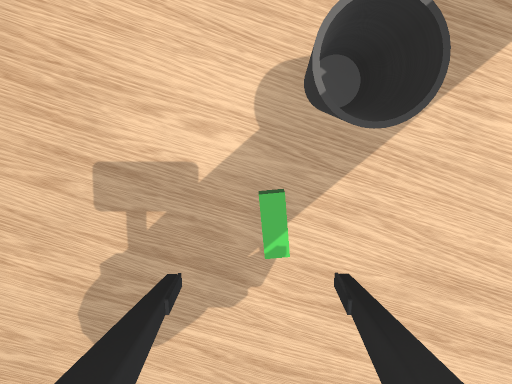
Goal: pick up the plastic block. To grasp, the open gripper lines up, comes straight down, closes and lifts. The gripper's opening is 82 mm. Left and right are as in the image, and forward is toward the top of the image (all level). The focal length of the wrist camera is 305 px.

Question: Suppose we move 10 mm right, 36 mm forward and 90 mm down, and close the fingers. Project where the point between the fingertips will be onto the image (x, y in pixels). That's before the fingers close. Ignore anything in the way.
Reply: [270, 181]

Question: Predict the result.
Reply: The fingers miss it, and close on air.

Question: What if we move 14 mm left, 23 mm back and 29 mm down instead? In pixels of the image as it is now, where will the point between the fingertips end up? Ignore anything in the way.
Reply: [236, 288]

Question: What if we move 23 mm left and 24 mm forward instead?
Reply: [214, 236]
